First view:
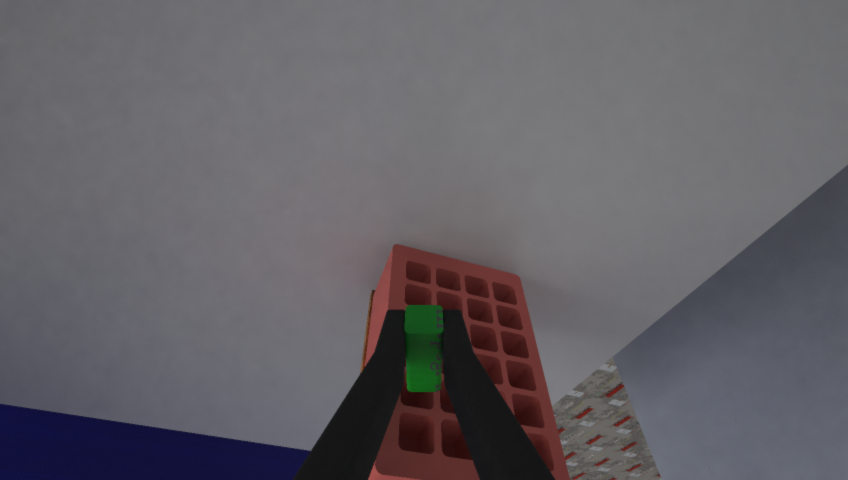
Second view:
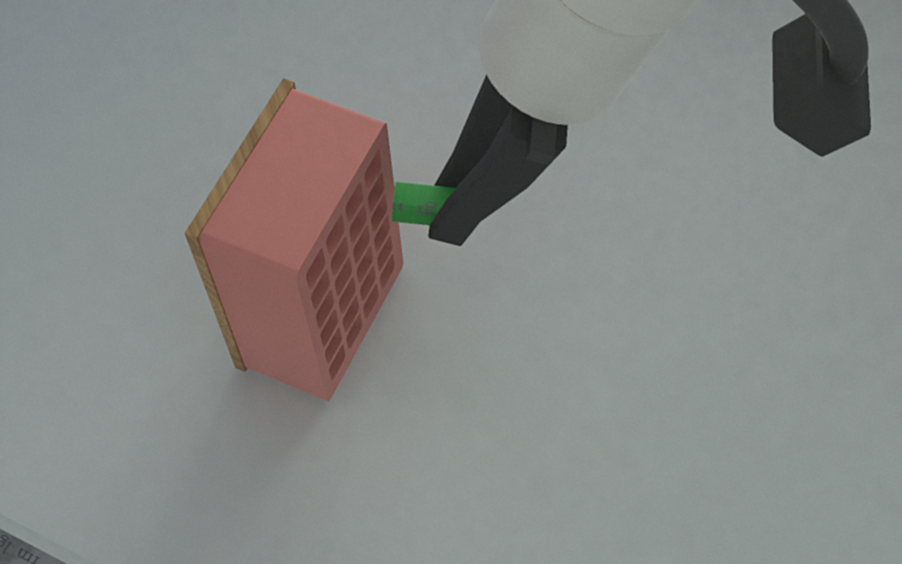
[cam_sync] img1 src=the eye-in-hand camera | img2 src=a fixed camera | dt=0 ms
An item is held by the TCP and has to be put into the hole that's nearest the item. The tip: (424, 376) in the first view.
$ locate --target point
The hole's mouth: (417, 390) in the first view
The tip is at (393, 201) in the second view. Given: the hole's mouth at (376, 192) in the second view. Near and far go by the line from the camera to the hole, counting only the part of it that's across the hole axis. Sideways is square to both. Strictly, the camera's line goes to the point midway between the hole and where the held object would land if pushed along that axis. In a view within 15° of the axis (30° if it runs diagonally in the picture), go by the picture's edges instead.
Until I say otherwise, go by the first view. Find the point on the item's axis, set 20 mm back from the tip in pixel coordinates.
(424, 346)
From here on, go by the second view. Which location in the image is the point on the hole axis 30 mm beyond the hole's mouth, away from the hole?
(436, 215)
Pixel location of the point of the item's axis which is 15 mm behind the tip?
(427, 205)
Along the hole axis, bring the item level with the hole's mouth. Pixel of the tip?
(376, 195)
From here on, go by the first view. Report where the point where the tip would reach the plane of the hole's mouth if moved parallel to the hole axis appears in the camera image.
(417, 386)
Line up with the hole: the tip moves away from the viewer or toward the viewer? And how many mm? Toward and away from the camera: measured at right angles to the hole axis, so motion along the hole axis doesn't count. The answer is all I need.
1.6 mm toward
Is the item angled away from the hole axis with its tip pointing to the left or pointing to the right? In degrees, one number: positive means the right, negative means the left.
19
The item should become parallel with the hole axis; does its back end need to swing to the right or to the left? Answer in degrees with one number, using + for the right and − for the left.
19
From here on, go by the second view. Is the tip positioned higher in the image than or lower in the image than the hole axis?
Lower
